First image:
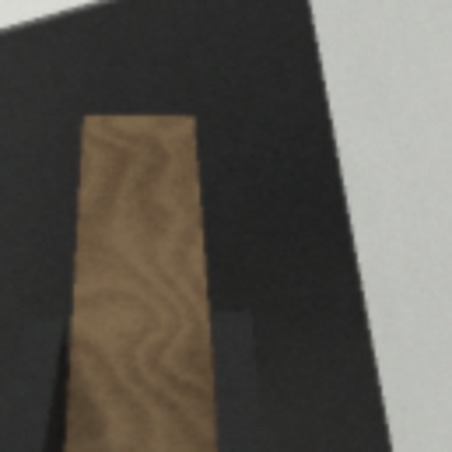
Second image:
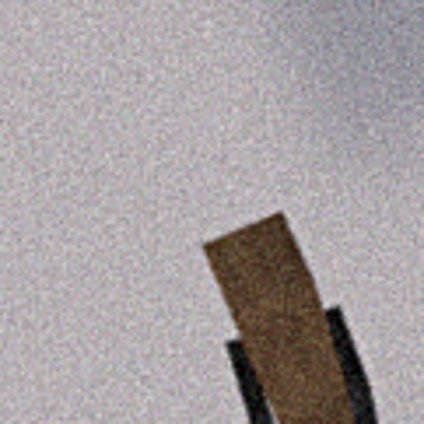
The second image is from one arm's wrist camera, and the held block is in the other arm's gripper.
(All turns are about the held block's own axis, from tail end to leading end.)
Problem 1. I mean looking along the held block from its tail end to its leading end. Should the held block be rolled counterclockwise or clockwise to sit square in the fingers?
counterclockwise
